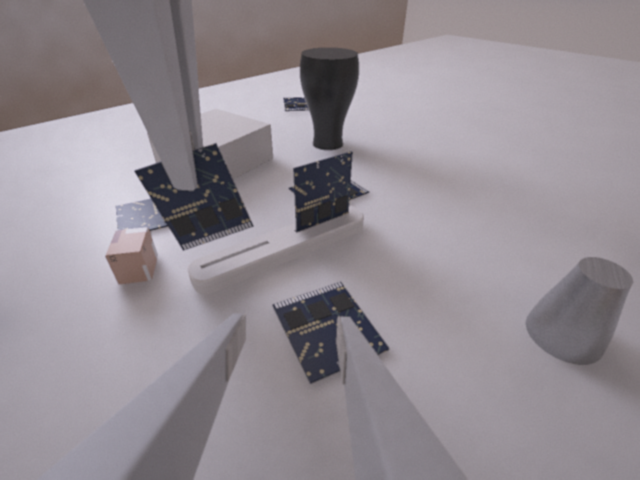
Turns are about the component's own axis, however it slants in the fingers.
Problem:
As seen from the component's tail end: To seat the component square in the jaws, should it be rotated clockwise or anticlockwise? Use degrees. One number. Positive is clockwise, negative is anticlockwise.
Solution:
21
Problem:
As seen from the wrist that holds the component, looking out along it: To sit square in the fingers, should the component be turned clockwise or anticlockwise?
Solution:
Clockwise
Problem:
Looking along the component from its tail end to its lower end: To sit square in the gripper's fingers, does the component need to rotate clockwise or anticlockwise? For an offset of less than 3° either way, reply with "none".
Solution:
Clockwise
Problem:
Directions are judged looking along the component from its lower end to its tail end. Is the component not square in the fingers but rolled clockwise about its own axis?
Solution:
Yes
